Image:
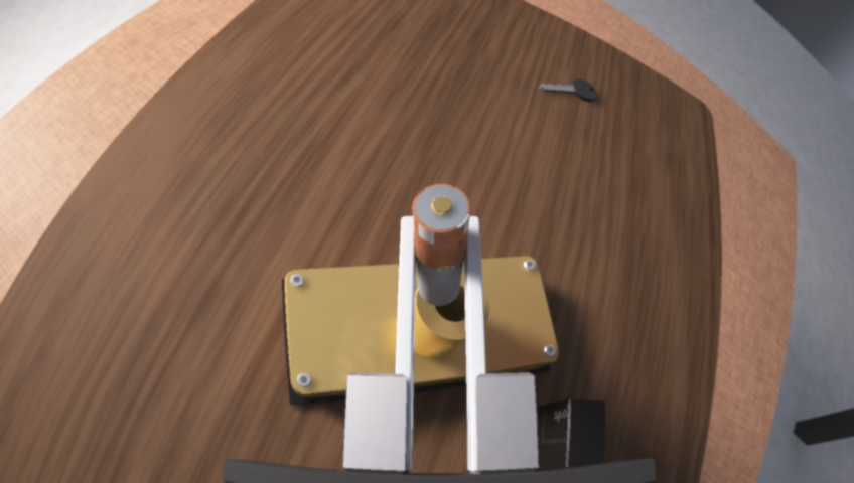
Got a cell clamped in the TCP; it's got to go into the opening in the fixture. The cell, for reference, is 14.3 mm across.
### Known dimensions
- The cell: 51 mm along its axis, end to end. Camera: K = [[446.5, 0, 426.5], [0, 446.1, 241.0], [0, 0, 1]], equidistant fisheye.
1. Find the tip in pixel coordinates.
(439, 286)

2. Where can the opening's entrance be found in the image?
(453, 302)

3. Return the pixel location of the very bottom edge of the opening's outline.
(454, 321)

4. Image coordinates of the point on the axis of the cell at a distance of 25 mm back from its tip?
(440, 253)

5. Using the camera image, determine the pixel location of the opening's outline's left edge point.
(434, 301)

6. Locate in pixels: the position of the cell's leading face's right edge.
(459, 286)

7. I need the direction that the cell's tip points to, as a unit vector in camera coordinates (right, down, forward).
[0.01, 0.48, 0.88]

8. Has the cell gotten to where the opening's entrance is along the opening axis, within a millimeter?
no

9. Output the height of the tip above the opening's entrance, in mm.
10

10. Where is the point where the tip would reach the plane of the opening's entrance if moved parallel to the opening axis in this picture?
(432, 296)

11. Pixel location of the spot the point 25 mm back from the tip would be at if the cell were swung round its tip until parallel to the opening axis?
(459, 257)

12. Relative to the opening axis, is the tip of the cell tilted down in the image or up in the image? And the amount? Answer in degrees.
2 degrees down

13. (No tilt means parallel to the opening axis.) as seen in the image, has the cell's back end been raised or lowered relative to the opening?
it's been raised.

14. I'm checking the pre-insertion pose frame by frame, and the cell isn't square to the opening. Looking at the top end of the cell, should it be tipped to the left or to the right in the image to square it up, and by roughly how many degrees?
To the right, about 13°

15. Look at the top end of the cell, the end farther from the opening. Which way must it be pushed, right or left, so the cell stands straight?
Right

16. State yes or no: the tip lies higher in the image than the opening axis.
yes
